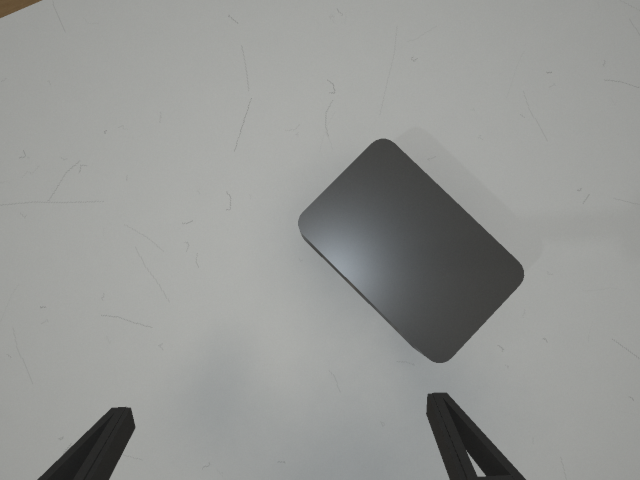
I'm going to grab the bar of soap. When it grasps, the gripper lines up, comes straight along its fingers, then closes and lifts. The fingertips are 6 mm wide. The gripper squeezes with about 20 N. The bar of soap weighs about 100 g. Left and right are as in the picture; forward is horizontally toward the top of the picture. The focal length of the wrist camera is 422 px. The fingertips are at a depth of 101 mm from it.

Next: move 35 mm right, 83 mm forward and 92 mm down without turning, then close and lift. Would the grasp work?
No.

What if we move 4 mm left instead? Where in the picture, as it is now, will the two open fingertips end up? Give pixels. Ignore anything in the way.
(118, 416) and (411, 403)

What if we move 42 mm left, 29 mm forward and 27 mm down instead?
(40, 290) and (267, 280)

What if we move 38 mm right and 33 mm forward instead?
(295, 278) and (577, 266)

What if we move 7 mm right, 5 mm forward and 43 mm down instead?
(208, 361) and (413, 352)
